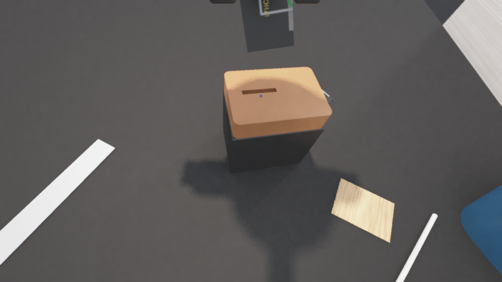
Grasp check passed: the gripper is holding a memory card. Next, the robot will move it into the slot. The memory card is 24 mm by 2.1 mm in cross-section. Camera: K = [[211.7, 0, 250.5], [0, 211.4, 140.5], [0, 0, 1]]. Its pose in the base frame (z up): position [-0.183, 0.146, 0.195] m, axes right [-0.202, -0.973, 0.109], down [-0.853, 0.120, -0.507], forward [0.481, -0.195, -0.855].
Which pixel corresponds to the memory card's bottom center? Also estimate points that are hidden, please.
(270, 48)
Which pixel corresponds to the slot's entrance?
(259, 91)
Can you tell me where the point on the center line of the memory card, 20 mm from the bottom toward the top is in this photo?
(266, 3)
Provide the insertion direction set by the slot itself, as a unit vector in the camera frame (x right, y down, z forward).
[-0.11, 0.51, 0.85]
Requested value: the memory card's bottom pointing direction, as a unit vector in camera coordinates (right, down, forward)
[0.15, 0.82, 0.55]
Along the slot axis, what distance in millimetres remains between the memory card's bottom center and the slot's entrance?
43.5 mm
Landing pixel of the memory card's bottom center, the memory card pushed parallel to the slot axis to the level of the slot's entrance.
(258, 103)
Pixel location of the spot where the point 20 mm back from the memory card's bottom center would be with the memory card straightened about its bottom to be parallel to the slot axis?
(278, 8)
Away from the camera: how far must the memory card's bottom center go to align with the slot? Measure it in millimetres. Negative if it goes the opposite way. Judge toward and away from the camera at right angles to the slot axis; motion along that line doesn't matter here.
11.7
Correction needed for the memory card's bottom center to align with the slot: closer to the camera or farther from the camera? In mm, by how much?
Farther, 11.7 mm
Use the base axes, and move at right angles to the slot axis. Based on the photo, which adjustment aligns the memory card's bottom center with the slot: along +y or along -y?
-y
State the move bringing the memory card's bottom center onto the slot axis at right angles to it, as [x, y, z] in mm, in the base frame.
[11.4, -3.1, 0.0]
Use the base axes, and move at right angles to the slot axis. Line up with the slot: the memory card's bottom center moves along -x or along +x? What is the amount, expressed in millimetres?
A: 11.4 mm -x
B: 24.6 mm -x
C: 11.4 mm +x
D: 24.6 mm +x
C
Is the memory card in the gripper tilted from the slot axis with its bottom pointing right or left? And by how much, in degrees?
Right, 18°
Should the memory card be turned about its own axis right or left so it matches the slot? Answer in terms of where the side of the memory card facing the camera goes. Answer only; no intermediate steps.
Right
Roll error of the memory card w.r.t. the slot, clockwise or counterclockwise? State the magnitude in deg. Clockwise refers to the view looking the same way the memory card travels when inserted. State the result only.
Clockwise, 14°
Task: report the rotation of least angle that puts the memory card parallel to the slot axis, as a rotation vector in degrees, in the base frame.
[9, -28, 0]
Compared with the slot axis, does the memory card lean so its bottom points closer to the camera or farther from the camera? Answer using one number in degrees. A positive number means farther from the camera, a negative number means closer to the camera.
-23
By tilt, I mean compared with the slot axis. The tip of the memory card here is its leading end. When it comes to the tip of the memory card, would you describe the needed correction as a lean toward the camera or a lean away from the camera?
Away
